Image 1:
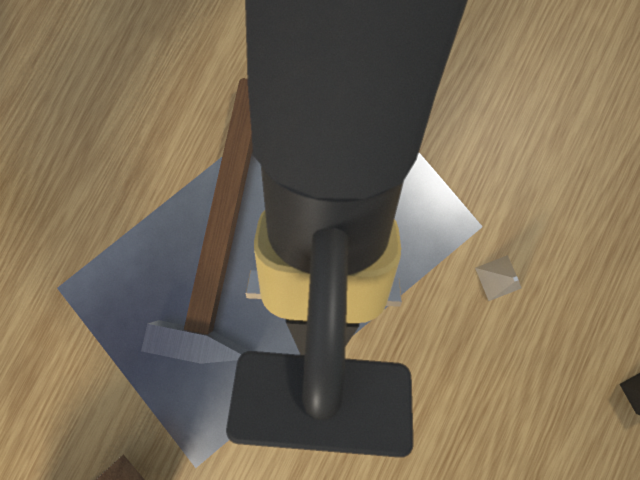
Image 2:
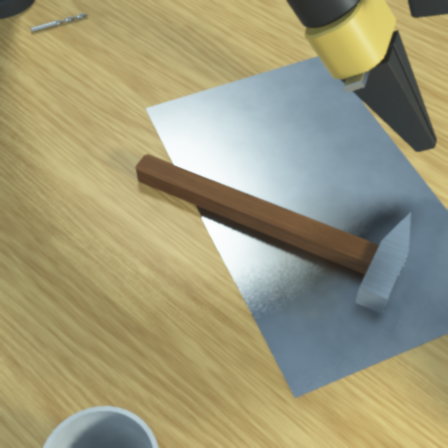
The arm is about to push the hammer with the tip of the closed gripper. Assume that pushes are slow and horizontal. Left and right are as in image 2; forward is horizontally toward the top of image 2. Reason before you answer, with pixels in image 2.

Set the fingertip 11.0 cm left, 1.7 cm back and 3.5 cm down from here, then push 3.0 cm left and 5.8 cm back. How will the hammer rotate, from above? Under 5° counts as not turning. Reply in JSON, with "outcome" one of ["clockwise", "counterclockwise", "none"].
Center of mass: [366, 258]
Path: [299, 188] to [268, 241]
Looking along the push, its line passes 8.0 cm right of the center of mass.
Pushing on the right turns it counterclockwise.
Answer: {"outcome": "counterclockwise"}
